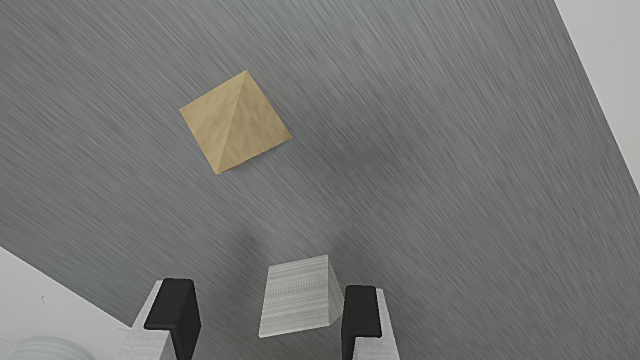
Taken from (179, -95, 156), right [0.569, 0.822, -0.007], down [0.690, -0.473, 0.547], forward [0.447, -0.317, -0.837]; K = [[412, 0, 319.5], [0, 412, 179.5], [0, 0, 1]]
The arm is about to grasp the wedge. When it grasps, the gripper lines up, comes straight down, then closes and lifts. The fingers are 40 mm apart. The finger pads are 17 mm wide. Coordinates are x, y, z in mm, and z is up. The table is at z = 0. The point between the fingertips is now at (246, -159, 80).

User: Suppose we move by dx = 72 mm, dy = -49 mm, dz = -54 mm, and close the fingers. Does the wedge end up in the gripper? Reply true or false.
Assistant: false

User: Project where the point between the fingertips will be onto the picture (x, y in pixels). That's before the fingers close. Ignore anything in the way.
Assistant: (295, 334)

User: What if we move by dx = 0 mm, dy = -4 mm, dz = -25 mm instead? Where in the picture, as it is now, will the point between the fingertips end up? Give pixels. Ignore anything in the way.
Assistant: (269, 250)

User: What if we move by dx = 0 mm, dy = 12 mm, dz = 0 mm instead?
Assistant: (304, 290)
